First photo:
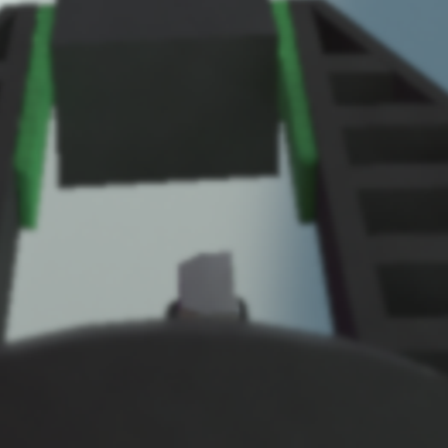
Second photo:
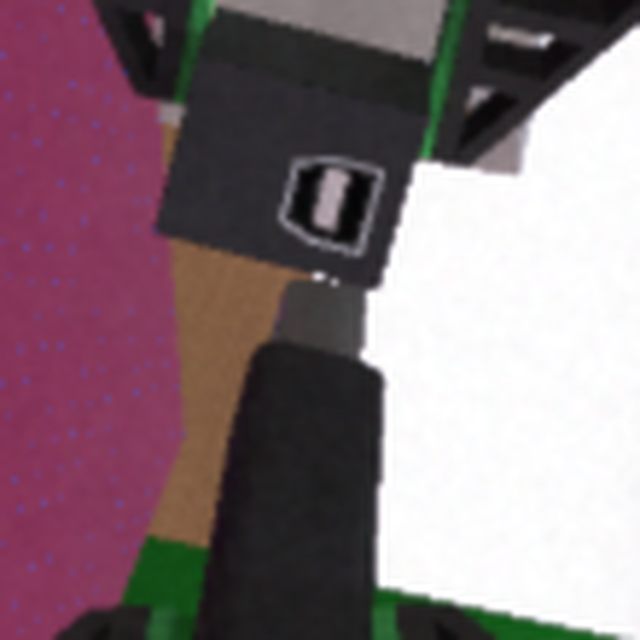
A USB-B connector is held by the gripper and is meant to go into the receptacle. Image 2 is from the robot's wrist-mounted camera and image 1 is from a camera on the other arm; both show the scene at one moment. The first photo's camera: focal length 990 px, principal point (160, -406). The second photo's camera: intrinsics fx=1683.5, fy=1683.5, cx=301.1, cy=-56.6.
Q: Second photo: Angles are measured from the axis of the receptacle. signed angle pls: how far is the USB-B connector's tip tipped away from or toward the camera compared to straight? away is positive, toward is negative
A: -12°

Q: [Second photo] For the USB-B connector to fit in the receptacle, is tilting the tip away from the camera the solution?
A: Yes

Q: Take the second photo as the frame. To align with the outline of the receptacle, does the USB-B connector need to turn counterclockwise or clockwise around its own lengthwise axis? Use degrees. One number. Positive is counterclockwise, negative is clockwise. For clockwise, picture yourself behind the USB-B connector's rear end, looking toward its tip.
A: 0

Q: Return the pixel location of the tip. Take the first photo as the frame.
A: (206, 283)

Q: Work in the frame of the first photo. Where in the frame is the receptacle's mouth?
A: (201, 108)

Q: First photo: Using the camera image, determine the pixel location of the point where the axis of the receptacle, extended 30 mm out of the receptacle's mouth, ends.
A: (205, 314)

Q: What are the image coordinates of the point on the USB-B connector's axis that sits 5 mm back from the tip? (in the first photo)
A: (207, 308)

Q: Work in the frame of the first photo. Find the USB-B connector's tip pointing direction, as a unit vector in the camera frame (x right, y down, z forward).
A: [-0.04, -0.92, -0.38]

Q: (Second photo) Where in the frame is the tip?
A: (319, 313)

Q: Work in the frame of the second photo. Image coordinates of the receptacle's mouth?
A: (329, 202)

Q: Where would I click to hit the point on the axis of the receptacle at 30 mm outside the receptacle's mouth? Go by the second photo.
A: (312, 339)

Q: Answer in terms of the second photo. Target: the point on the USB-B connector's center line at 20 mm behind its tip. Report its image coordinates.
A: (299, 474)

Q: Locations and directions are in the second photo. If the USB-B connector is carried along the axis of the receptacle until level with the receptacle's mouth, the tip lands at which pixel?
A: (332, 201)

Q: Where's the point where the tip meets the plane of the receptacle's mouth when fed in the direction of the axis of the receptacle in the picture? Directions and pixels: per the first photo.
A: (204, 109)
